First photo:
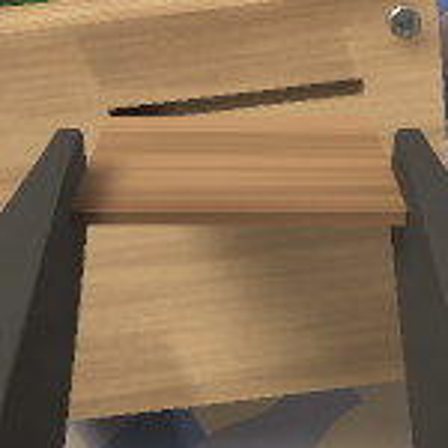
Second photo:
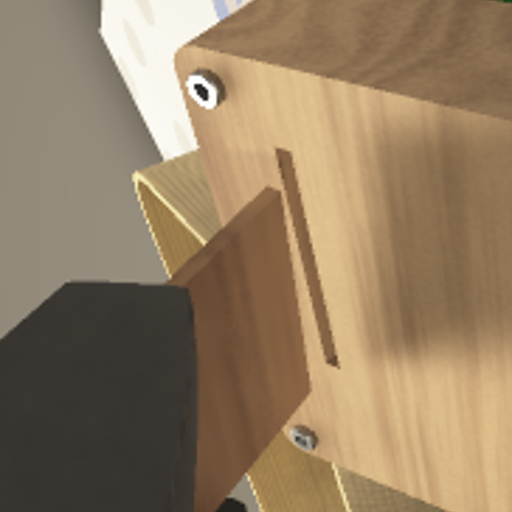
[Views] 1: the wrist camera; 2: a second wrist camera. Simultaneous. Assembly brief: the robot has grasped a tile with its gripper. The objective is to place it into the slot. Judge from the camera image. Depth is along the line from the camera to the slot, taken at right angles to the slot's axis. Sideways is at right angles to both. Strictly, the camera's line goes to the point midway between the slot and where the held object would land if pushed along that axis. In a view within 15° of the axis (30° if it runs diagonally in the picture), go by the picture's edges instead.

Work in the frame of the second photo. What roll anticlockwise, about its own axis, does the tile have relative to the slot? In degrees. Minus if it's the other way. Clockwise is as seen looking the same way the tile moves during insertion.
-7
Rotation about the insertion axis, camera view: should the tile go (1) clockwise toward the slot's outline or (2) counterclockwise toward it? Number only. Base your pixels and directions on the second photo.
2
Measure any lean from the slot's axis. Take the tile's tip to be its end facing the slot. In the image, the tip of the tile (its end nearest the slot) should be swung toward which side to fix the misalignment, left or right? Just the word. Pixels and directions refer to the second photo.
right
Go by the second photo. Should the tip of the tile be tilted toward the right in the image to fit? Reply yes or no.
yes
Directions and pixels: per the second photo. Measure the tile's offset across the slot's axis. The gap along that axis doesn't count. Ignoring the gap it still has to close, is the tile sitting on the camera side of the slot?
Yes
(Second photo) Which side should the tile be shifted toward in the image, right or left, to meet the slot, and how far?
Left, 1.2 mm
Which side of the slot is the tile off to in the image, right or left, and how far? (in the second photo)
Right, 1.2 mm
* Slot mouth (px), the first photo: x=236, y=101
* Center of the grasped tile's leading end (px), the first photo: x=238, y=122
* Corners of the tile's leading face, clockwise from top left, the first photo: x=107, y=116, x=370, y=116, x=370, y=129, x=107, y=129
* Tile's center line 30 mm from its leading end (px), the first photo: x=238, y=198
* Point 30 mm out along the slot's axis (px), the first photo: x=242, y=165
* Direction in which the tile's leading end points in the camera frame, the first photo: [0.00, -0.26, 0.97]
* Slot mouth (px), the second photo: x=310, y=267
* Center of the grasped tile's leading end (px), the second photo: x=292, y=298
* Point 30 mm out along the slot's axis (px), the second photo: x=163, y=416
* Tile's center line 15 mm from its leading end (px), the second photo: x=223, y=374
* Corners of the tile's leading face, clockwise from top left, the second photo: x=267, y=184, x=282, y=190, x=312, y=390, x=300, y=385
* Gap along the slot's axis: 6.3 mm
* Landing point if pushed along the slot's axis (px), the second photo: x=319, y=270
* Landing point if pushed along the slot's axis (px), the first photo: x=237, y=111
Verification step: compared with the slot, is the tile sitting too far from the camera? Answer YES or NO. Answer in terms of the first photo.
YES
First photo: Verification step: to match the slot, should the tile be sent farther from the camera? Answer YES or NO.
NO
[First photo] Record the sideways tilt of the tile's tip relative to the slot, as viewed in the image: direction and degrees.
Right, 2°
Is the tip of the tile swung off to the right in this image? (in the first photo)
Yes.
